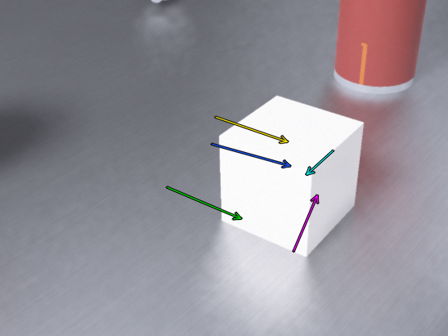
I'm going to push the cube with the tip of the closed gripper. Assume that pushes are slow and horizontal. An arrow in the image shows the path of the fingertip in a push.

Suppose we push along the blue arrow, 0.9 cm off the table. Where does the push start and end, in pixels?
From [211, 144] to [289, 165]

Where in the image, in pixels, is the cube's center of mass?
[291, 172]

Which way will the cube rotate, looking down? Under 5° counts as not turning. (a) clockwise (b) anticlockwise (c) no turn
a
